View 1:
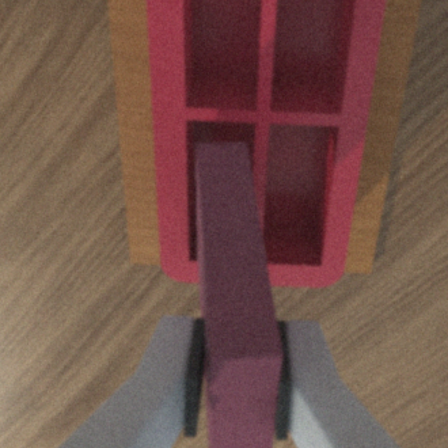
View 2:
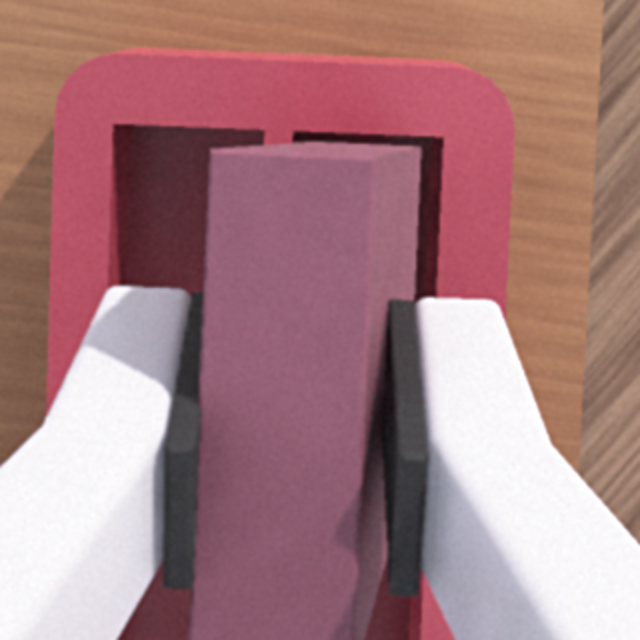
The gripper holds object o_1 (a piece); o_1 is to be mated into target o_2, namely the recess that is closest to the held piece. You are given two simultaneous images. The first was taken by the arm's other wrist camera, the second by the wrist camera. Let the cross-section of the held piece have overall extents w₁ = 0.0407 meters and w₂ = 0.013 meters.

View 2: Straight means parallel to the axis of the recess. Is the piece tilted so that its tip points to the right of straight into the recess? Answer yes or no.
yes

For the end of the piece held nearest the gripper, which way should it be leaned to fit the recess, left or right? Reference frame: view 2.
right

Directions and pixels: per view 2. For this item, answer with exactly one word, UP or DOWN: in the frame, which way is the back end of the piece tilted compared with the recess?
UP

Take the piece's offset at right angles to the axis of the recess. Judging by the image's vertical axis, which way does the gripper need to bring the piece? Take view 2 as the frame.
Down

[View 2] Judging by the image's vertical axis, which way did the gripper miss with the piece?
Up

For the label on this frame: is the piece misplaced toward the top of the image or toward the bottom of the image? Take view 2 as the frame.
Top
